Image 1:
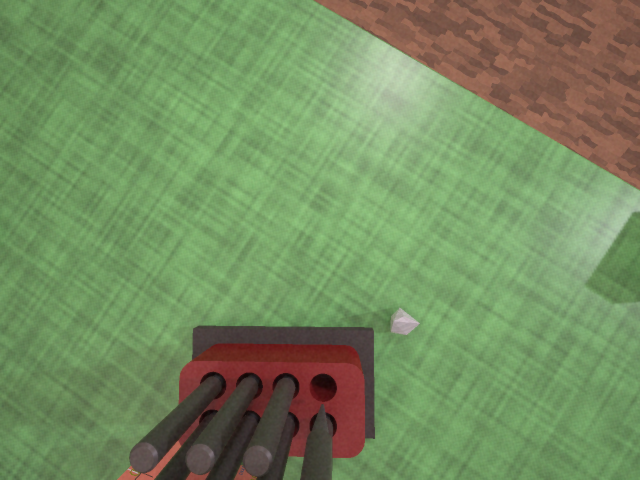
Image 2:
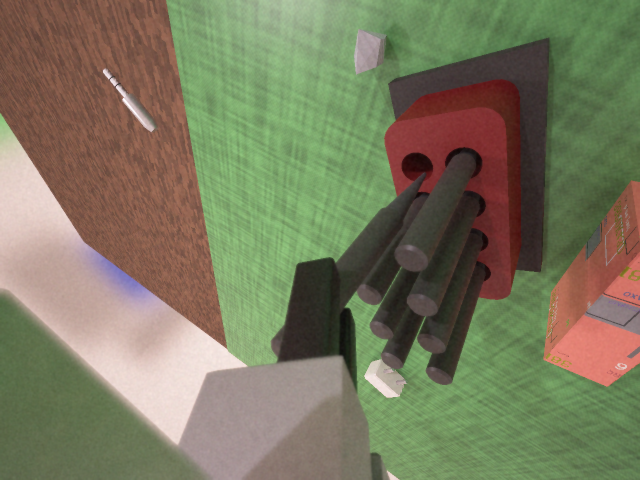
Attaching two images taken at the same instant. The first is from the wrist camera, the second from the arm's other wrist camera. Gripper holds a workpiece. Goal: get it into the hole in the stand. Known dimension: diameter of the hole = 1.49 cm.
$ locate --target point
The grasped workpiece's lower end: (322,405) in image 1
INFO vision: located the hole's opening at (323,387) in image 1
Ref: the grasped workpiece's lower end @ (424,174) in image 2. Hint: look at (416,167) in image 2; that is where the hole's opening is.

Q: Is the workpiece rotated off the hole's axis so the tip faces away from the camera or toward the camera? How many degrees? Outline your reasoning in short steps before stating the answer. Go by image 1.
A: If it were straight, the workpiece would be seen about 24° from end-on
It's seen about 22° from end-on
Its back end leans 24 - 22 = 2° toward the camera, so its tip points away from the camera
So: 2° away

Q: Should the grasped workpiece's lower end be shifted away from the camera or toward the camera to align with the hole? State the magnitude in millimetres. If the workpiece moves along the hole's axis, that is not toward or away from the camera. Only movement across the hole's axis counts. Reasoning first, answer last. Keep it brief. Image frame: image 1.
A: Image 1: tip at (322,405), hole at (323,387)
Image 2: tip at (424,174), hole at (416,167)
Let g be the gap along the axis, d the offset away from image 1's camera, and s the offset to the right in image 1
s ≈ 0.5 mm
In image 1 it looks 8.4 mm out along the axis: 0.37 g + 0.93 d = 8.4
In image 2 it looks 0.5 mm out along the axis: 0.53 g - 0.51 d - 0.67 s = 0.5
Solving: g = 7.4 mm, d = 6.1 mm
So: 6.1 mm toward
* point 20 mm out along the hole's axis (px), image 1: (321,404)
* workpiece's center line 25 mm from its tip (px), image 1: (320,429)
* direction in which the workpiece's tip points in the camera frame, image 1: [0.05, 0.10, 0.99]
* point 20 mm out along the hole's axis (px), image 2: (400,189)
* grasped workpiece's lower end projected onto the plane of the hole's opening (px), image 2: (430,166)
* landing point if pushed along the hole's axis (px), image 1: (323,399)

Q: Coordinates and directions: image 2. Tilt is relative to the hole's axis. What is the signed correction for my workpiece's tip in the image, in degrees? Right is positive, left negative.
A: -2°

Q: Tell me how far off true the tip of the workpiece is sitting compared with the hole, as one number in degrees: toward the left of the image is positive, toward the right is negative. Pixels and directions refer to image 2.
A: -2°
